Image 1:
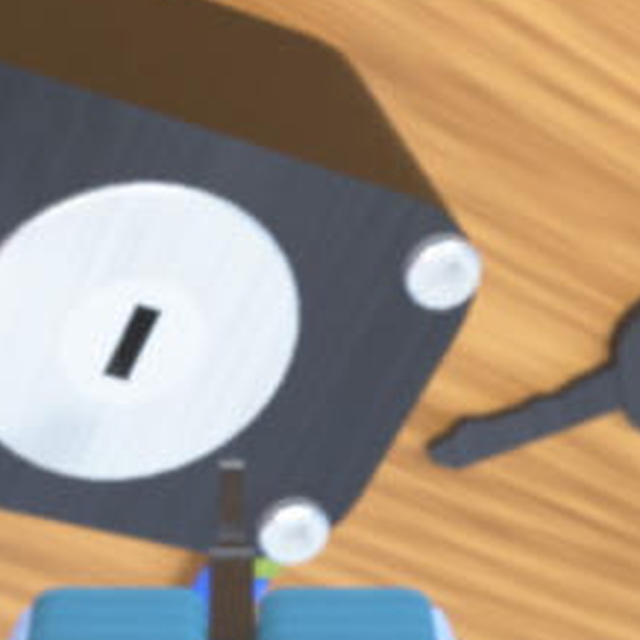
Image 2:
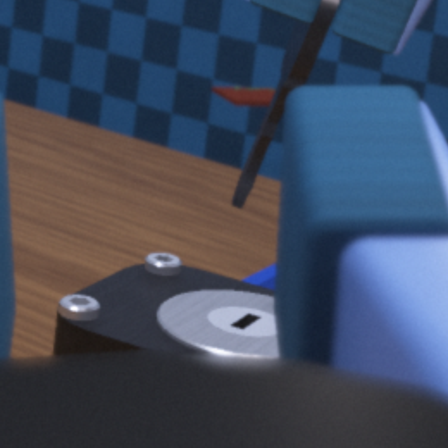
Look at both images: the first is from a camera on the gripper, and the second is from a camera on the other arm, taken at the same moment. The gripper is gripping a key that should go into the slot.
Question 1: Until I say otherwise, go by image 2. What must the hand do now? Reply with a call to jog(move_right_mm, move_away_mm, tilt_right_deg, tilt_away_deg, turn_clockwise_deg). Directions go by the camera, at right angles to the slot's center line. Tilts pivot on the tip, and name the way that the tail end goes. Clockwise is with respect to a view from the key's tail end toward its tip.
jog(4.0, 0.4, -14, 8, 25)
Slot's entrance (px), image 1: (131,342)
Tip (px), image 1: (231,471)
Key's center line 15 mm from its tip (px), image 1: (231,570)
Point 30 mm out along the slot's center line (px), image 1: (210,557)
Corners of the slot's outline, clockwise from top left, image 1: (136,302), (163,309), (127,382), (100,375)
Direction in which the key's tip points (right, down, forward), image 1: [0.00, -0.50, 0.86]
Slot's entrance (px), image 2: (245,321)
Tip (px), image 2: (236,204)
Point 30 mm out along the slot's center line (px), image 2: (267,151)
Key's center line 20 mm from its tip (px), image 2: (279,101)
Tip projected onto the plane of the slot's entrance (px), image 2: (222,319)
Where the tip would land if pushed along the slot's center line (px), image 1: (176,334)
